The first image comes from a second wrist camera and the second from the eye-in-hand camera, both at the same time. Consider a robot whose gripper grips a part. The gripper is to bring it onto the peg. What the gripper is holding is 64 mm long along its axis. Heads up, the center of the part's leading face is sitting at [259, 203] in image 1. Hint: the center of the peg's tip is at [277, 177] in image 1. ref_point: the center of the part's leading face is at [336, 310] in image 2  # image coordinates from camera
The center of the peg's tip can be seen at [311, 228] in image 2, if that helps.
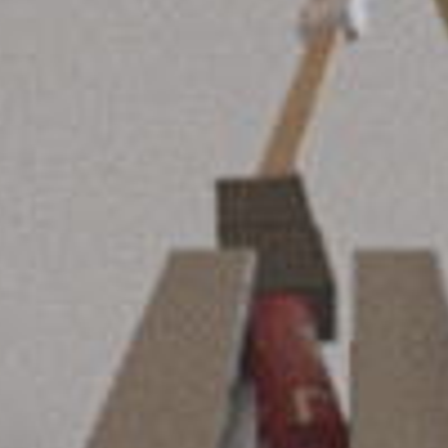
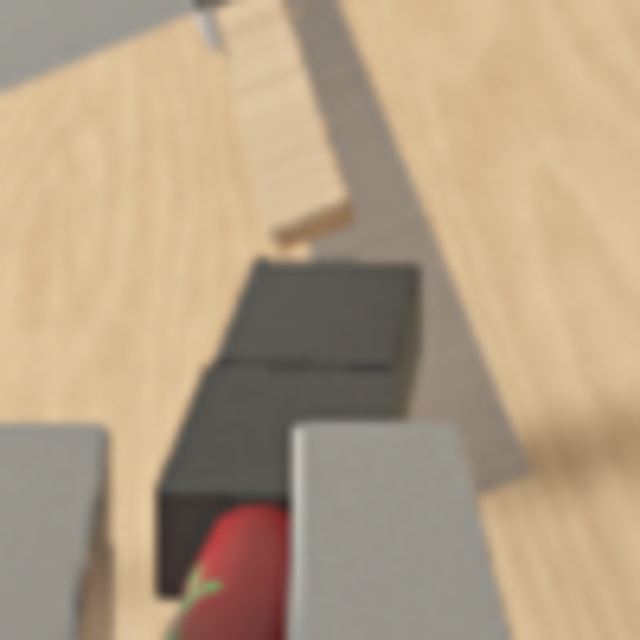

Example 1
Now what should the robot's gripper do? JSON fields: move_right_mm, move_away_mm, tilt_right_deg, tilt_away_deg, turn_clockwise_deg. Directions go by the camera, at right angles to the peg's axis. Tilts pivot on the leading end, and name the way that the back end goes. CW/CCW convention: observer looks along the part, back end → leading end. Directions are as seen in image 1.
{"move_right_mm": 0.9, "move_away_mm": 1.2, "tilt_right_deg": -9, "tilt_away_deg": 6, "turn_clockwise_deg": -22}

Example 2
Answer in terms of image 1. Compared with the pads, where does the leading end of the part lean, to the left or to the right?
left

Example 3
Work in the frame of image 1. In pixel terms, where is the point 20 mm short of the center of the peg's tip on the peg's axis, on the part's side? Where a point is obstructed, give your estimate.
[255, 239]

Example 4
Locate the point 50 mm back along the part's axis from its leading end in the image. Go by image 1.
[293, 388]

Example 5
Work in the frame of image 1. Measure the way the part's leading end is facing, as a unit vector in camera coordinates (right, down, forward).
[-0.12, -0.35, 0.93]

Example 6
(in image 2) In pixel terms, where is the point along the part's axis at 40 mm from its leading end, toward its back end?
[246, 602]

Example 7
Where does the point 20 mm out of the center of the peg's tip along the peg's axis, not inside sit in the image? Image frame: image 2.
[339, 326]

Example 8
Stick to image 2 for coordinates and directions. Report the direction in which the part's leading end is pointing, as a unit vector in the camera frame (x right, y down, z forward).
[0.12, -0.39, 0.91]

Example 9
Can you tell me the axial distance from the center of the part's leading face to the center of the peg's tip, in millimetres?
13 mm

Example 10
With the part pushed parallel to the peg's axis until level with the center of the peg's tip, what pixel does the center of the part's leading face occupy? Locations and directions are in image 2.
[319, 249]

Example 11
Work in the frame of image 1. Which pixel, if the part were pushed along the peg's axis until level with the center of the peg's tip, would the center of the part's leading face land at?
[272, 165]

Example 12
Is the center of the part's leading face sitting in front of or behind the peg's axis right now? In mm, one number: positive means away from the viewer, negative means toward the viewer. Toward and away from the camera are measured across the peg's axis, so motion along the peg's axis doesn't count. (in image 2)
1
